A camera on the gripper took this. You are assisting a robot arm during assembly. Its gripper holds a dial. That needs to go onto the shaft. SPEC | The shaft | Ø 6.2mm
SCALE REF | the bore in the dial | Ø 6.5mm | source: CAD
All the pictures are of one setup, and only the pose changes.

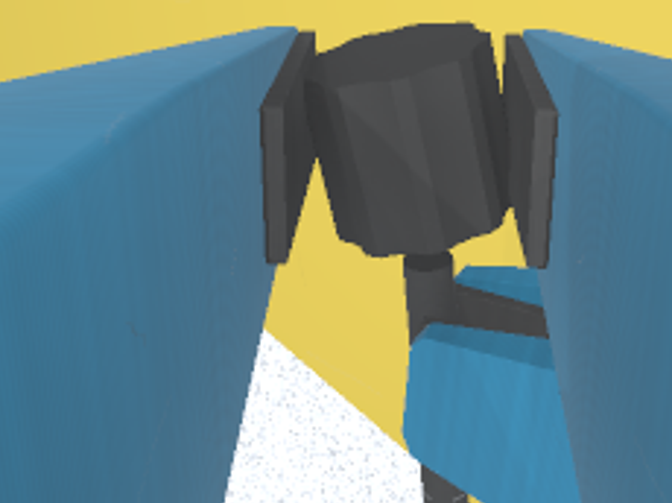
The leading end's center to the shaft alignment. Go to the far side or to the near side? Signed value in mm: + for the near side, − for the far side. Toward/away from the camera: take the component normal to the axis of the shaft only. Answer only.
-1
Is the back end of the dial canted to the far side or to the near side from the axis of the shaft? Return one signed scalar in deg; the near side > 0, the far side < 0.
0
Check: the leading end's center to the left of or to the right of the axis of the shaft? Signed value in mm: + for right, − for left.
0
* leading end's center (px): [428, 211]
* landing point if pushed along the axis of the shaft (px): [431, 262]

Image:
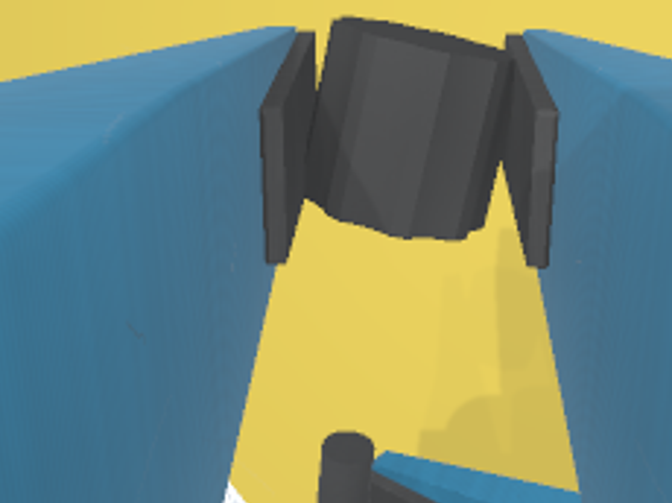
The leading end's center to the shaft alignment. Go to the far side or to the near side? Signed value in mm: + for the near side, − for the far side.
+5
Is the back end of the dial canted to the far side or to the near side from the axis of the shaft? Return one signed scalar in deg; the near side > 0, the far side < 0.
-5
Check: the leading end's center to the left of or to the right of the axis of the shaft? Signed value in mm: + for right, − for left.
+2
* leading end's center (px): [390, 206]
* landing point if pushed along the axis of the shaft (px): [367, 420]

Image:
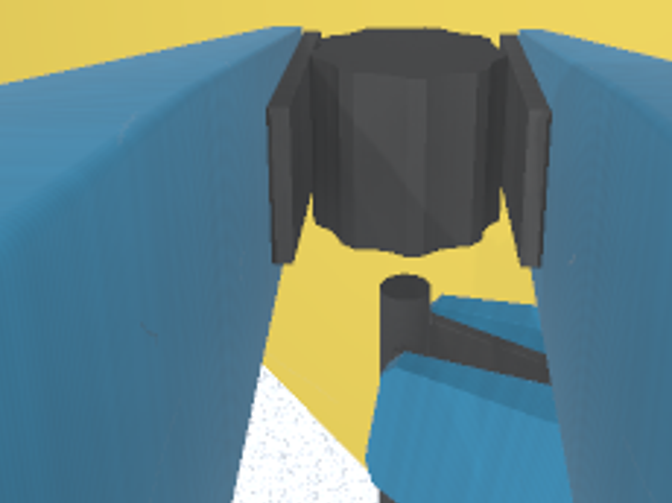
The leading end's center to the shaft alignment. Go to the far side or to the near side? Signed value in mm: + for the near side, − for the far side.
0
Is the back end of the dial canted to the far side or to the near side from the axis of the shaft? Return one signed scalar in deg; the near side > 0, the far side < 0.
0
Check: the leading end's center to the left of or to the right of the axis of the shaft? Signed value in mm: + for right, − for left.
0
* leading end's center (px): [406, 213]
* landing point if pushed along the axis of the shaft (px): [405, 286]

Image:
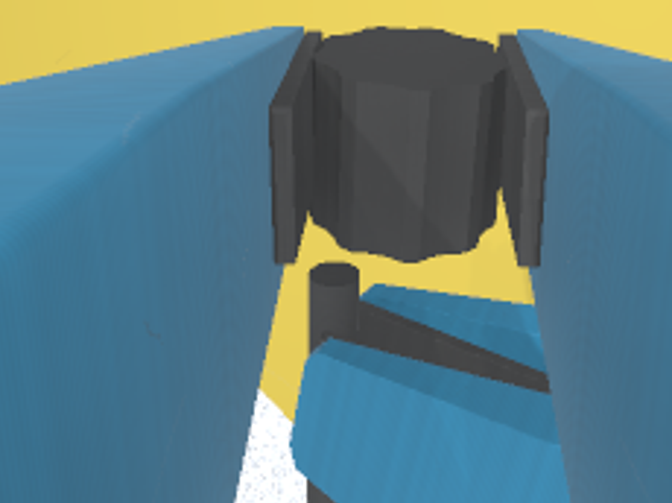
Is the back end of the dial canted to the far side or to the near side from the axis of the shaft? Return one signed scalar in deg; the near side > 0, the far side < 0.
+3
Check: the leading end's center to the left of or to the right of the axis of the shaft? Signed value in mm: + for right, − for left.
+8
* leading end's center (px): [403, 214]
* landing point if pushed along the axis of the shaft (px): [400, 275]

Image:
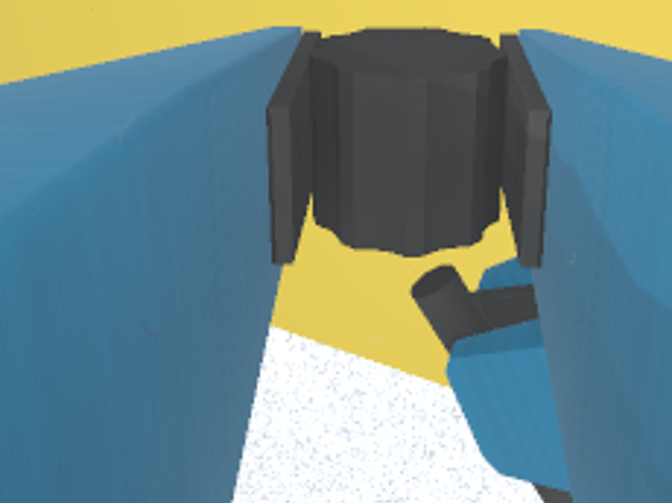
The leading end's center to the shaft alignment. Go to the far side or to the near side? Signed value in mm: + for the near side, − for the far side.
0
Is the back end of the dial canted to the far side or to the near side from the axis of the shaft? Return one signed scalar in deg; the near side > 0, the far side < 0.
+10
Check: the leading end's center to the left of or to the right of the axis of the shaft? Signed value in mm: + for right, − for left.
+2
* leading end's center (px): [406, 213]
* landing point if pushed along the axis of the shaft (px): [443, 272]

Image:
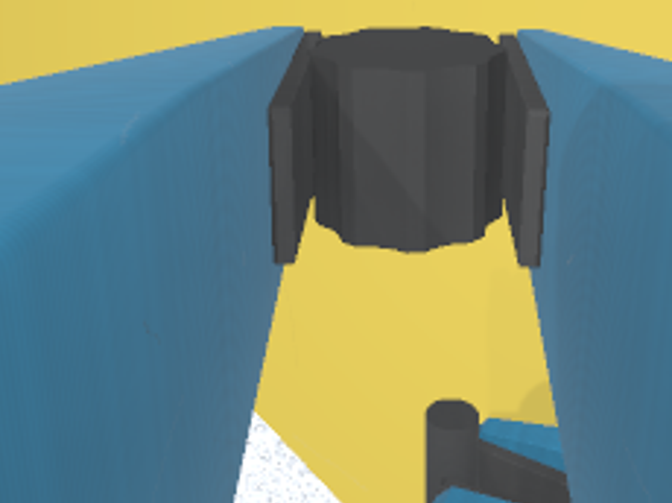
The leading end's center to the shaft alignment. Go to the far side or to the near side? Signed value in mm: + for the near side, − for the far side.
+7
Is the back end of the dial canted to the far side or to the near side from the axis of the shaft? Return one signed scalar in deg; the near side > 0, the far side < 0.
+2
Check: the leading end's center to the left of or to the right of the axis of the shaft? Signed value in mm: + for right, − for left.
-5
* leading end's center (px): [408, 212]
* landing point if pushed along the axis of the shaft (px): [407, 379]
